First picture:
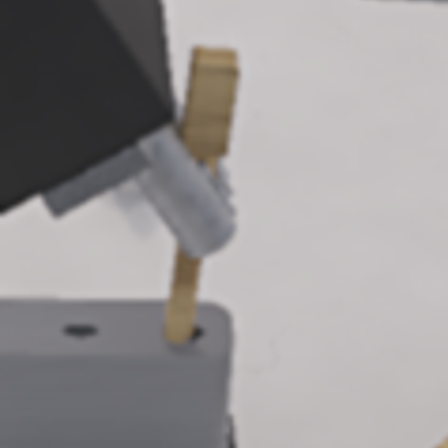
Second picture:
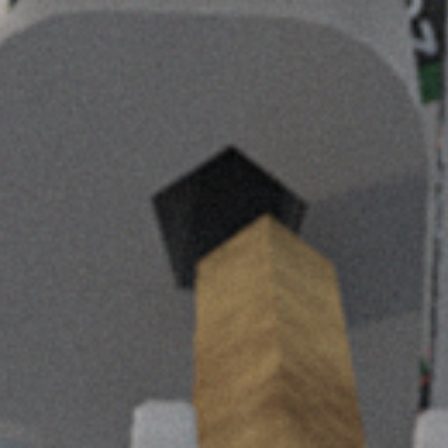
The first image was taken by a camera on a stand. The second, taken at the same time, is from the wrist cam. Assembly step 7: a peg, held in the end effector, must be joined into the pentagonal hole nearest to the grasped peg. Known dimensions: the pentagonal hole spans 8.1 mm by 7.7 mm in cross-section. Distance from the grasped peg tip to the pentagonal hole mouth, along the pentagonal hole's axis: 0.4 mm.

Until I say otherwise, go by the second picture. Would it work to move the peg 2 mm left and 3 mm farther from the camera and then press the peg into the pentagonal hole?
Not yet. That move goes the wrong way. Swing the peg's rear end 3° left and 4° farther from the camera, pivoting on its tip. Shift the peg 2 mm left and 3 mm closer to the camera. Then guide it straight in.
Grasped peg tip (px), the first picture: (176, 335)
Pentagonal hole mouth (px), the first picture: (188, 332)
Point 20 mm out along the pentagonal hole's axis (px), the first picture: (192, 260)
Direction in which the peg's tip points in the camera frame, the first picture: [-0.11, 0.82, 0.57]
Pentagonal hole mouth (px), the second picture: (228, 225)
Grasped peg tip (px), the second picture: (265, 286)
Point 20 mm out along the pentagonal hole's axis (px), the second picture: (202, 407)
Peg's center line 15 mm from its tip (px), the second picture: (273, 402)
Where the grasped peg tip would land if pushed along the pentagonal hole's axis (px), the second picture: (265, 282)
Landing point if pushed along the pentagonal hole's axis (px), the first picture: (176, 336)
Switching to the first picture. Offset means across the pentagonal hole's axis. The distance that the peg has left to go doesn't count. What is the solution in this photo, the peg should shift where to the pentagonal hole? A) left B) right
B
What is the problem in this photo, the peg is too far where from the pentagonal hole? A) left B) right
A
